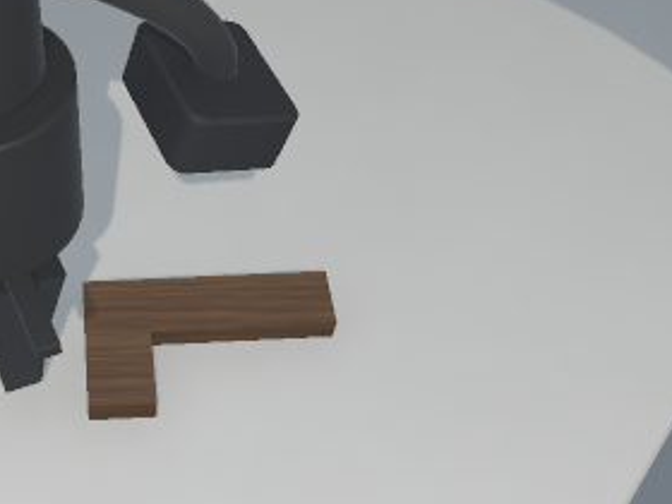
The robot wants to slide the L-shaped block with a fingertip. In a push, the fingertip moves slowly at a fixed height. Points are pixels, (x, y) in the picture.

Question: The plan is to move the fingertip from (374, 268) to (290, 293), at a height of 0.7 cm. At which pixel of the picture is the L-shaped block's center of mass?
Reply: (186, 324)

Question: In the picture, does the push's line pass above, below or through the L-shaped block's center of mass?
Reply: Through it

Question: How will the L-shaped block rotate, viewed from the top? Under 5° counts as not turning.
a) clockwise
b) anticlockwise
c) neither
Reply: c
